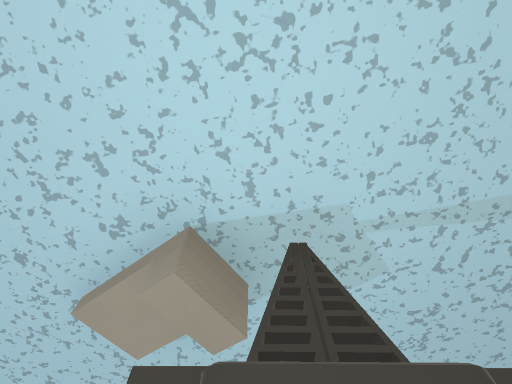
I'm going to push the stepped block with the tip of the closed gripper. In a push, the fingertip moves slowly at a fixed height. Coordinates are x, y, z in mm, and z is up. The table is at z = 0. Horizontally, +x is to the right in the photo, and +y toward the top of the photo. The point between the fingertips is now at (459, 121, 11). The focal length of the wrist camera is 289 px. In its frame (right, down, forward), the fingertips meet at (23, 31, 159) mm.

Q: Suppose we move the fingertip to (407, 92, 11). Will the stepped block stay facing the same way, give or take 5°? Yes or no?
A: Yes

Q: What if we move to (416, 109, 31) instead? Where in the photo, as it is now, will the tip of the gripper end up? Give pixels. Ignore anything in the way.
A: (216, 292)
